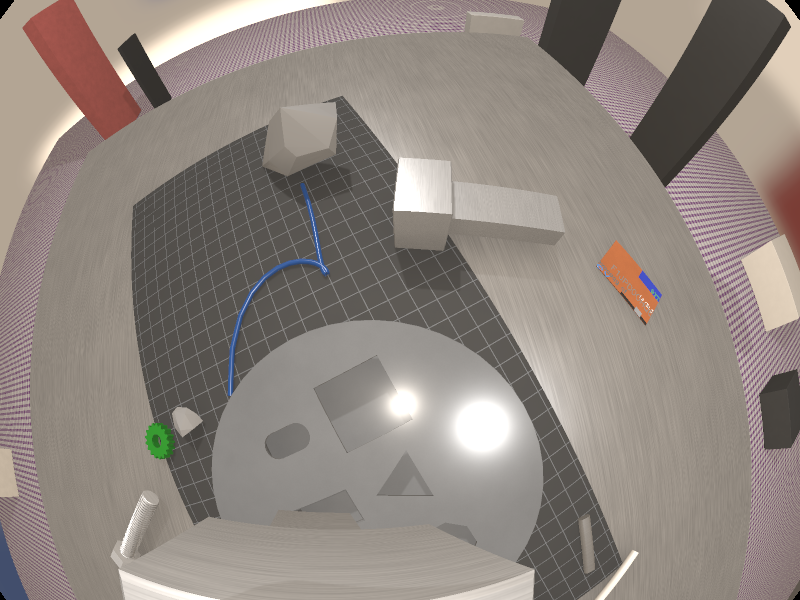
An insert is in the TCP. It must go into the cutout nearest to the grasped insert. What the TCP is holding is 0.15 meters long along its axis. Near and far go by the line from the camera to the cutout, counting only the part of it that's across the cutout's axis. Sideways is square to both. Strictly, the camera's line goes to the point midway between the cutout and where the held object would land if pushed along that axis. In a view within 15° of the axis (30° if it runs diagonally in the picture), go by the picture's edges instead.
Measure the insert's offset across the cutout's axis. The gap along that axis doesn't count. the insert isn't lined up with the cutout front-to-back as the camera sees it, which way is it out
forward, toward the camera

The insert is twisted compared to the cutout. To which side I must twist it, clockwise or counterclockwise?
Counterclockwise

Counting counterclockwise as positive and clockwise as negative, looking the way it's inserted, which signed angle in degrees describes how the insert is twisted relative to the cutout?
-29.0°

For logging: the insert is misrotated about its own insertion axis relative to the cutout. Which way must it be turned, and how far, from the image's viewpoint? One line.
counterclockwise 29.0 degrees

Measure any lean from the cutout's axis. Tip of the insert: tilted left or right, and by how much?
Left by 9.3°

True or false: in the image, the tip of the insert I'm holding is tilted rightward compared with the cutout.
False

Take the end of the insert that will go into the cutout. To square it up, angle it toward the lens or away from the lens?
Toward the lens

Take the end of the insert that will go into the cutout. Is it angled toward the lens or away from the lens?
Away from the lens

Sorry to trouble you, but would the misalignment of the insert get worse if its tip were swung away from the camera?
Yes
